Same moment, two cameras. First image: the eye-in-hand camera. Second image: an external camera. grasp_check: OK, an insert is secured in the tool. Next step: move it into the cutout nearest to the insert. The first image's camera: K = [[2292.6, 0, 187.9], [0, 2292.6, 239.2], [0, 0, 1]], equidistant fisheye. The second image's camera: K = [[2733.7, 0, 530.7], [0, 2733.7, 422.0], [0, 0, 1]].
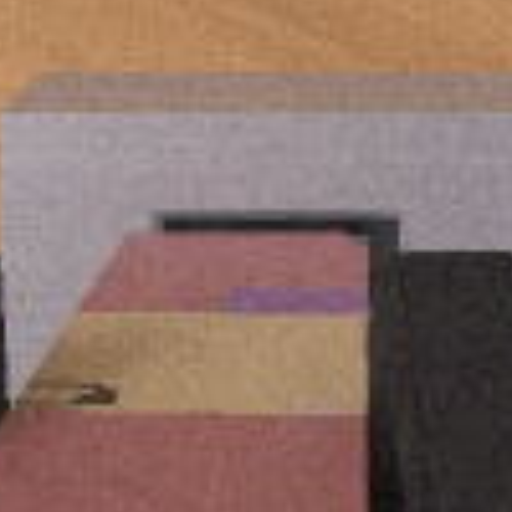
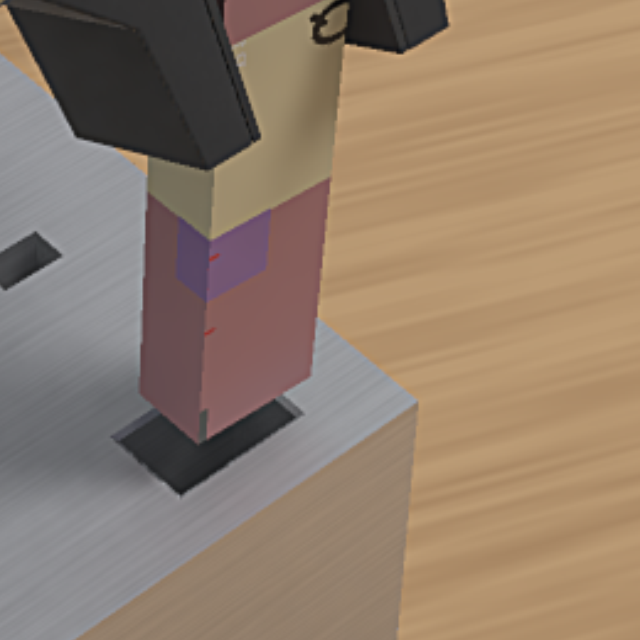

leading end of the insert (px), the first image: (247, 302)
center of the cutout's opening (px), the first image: (281, 291)
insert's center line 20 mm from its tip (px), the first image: (228, 369)
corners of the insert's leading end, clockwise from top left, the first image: (129, 231), (367, 234), (365, 373), (129, 369)
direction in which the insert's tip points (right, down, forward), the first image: [0.08, -0.16, 0.98]
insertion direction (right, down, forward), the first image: [0.00, -0.13, 0.99]
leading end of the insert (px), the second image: (225, 385)
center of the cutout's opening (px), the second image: (208, 425)
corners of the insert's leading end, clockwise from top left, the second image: (139, 393), (252, 328), (310, 376), (198, 444)
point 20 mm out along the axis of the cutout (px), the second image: (208, 291)
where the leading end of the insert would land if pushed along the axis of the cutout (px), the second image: (225, 413)
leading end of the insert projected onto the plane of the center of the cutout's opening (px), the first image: (246, 291)
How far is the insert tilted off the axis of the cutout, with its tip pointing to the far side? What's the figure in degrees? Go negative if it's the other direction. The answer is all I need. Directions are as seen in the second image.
-4
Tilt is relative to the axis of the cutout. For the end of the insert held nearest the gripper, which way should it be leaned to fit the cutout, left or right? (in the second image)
left
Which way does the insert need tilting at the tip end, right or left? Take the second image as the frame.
Right
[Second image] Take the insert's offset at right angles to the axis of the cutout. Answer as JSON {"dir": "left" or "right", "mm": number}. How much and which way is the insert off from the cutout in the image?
{"dir": "right", "mm": 1.7}
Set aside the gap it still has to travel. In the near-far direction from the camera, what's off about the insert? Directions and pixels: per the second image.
It's too far from the camera.
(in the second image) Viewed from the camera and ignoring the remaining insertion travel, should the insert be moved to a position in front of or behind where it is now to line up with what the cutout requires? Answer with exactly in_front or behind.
in_front
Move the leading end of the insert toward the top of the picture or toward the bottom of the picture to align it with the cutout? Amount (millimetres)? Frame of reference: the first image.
0.0 mm
